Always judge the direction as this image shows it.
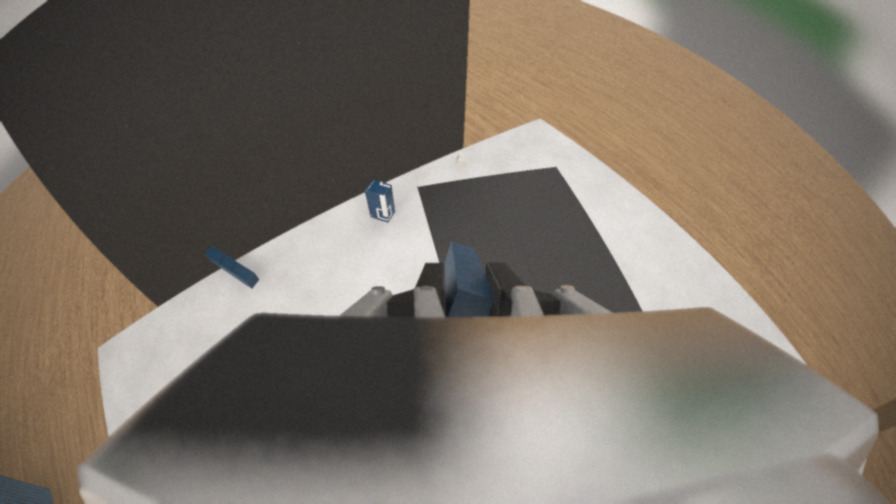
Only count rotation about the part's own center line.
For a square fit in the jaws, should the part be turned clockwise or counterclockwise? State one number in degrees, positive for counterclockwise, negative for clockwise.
18

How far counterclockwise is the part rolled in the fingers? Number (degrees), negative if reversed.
-18

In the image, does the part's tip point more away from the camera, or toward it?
away
